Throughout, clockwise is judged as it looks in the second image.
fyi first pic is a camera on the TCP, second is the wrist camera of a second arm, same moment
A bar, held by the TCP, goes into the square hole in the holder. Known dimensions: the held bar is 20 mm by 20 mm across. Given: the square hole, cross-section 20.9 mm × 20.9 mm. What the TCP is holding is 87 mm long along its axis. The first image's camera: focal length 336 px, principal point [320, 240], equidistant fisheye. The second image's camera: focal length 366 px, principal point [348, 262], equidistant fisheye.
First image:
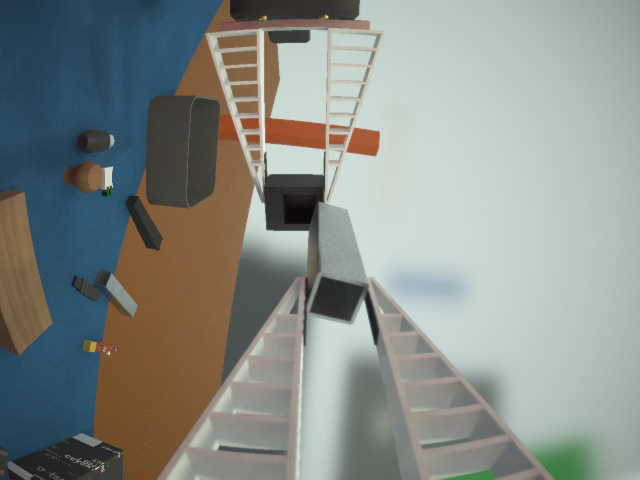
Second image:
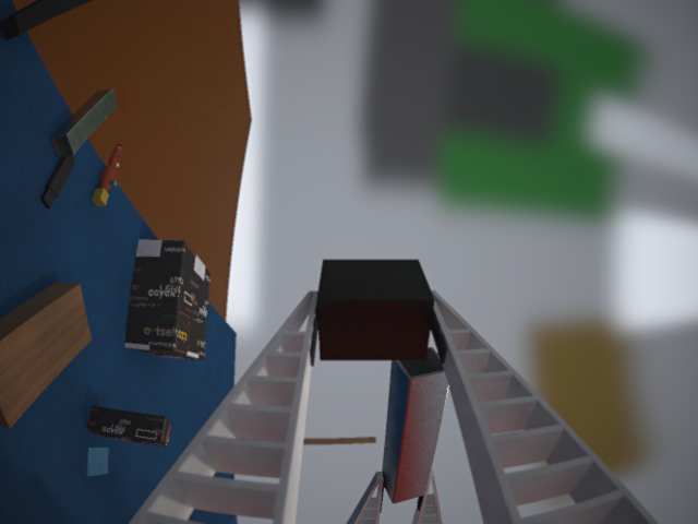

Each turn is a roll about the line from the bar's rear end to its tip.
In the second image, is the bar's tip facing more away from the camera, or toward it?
Toward
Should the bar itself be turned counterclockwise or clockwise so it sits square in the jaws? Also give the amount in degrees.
Clockwise, 15.6 degrees
